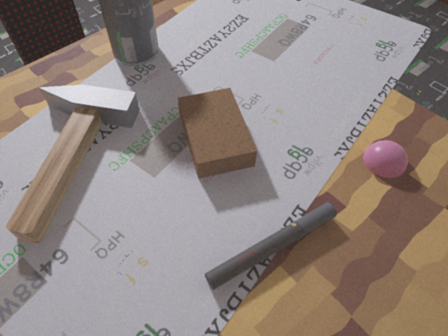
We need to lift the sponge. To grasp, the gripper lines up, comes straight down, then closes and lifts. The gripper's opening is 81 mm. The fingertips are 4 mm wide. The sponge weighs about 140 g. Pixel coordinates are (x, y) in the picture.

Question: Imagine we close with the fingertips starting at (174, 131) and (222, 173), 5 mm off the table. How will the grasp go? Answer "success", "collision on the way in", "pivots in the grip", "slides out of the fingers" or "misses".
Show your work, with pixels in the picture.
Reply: Way in: clear.
The fingers overlap it by 23 mm from their tips.
They meet a corner or a slope.
That's too steep for friction to hold.
Answer: slides out of the fingers
